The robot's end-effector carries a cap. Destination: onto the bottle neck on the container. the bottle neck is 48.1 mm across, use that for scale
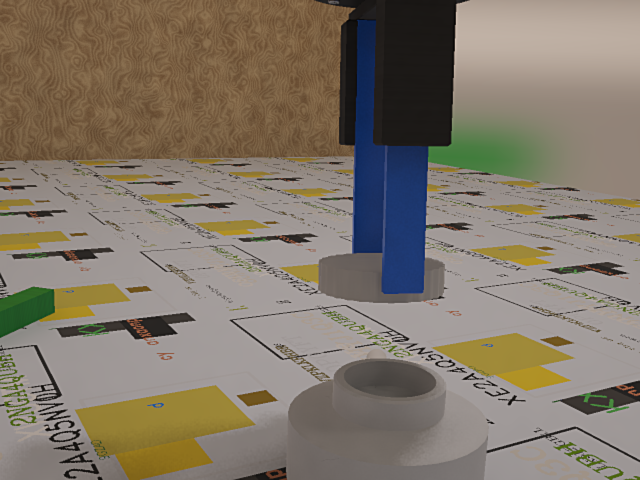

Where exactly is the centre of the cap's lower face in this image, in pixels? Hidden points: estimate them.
[380, 289]
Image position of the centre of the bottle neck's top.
[389, 378]
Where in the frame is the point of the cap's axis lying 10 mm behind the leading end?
[381, 266]
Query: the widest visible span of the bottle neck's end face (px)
109 px
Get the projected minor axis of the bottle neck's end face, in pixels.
42 px
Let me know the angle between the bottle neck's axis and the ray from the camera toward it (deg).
68 deg
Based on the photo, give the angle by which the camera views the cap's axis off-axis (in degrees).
79 deg
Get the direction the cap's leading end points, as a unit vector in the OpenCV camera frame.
[-0.01, 0.99, 0.13]
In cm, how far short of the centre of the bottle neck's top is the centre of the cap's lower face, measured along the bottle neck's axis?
3.64 cm
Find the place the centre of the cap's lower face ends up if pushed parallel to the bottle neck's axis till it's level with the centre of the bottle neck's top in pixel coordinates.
[375, 369]
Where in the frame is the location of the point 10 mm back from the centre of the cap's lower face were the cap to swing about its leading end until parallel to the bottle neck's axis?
[381, 267]
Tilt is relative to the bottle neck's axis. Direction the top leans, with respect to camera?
Away from the camera.
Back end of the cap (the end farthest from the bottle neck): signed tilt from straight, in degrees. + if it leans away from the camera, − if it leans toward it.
4°
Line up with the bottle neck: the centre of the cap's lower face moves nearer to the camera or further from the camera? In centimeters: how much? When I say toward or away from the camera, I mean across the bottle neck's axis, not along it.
Nearer, 0.80 cm
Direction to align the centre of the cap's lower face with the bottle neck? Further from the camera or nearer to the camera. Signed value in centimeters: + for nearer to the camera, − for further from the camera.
0.80
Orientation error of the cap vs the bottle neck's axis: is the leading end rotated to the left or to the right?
Right
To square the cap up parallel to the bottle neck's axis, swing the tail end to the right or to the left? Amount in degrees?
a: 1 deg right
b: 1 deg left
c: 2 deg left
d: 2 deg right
d
